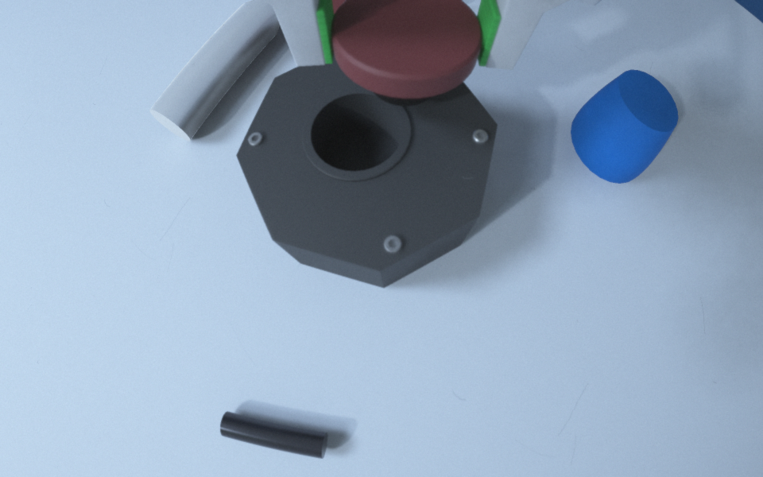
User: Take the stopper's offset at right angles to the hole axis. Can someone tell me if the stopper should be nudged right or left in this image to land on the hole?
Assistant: It should be nudged left.
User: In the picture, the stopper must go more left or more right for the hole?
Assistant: More left
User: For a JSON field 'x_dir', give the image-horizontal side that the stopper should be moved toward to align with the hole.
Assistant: left
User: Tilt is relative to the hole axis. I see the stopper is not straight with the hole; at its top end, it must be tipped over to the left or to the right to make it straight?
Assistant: It must be tipped to the left.
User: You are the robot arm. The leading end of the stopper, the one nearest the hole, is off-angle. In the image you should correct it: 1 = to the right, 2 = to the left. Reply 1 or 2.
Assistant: 1
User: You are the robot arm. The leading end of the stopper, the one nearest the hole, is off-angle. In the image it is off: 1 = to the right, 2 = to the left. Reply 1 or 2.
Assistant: 2
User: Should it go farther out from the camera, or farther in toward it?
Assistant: Farther in toward the camera, 14.3 mm.
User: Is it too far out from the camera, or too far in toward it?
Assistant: Too far out from the camera, 14.3 mm.
